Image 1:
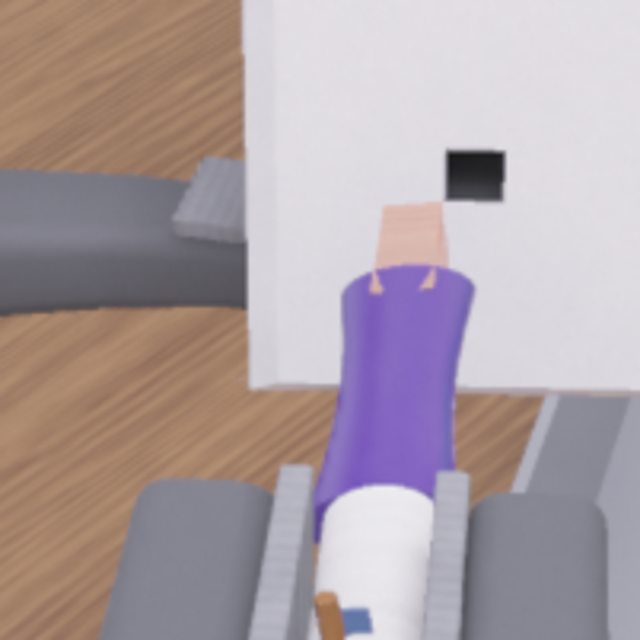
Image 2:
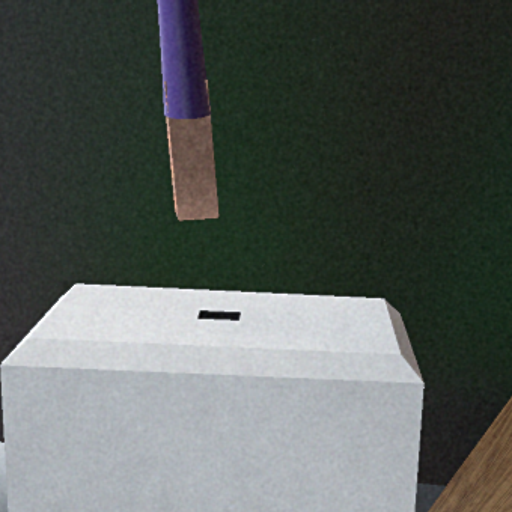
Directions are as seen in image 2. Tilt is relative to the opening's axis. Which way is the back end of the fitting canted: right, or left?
It's canted left.

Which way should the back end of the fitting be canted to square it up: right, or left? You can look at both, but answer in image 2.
It should be canted right.

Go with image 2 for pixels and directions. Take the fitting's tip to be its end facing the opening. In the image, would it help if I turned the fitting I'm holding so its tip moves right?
No

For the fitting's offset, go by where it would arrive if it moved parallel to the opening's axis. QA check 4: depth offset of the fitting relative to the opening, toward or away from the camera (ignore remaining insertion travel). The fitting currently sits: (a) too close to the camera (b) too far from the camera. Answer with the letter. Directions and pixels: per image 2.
a

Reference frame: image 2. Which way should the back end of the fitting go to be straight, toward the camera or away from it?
Away from the camera, by 3.2°.

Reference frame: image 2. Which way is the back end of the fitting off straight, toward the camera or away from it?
Toward the camera, by 3.2°.

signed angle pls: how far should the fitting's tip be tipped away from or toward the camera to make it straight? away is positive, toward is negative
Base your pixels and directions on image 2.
-3.2°

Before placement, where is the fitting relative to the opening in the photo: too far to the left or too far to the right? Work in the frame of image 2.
It's too far to the left.
